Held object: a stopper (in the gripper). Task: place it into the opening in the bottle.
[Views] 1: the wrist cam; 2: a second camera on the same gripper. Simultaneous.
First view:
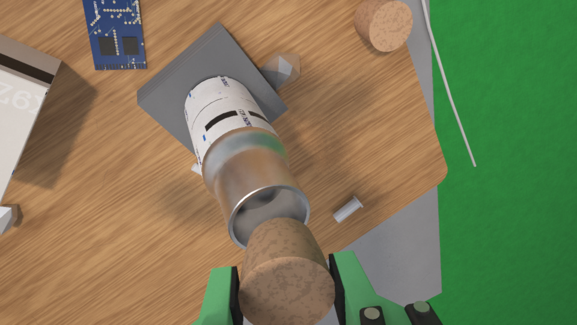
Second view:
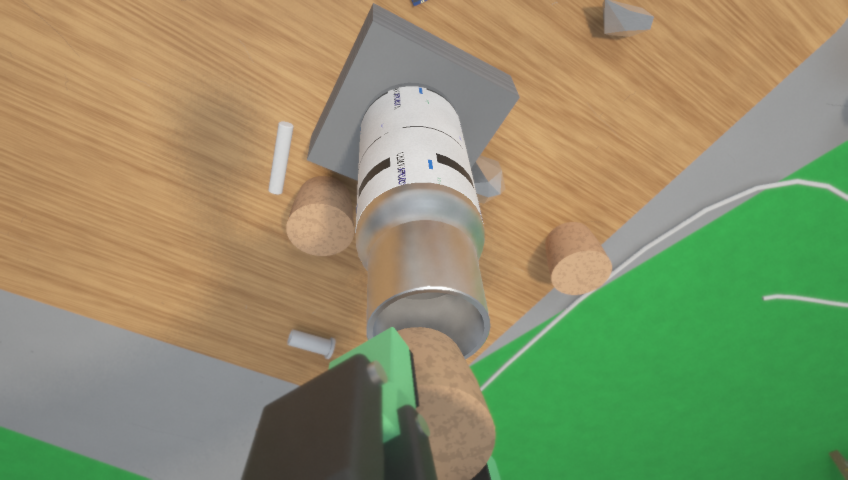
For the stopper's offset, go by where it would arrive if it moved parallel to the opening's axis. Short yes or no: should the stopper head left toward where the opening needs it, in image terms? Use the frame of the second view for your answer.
No

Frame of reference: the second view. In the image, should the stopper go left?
No

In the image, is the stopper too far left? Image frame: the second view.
Yes

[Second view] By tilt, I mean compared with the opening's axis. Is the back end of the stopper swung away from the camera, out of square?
No

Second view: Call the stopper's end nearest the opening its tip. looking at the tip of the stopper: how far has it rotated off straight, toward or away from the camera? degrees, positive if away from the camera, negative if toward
+16°

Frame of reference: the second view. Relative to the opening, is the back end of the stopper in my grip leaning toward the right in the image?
Yes

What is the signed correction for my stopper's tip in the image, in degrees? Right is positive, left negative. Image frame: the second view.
3°

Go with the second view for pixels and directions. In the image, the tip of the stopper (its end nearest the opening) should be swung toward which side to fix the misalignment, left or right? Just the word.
right

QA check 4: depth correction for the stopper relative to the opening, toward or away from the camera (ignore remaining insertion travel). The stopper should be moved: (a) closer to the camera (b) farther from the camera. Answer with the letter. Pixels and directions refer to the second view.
a
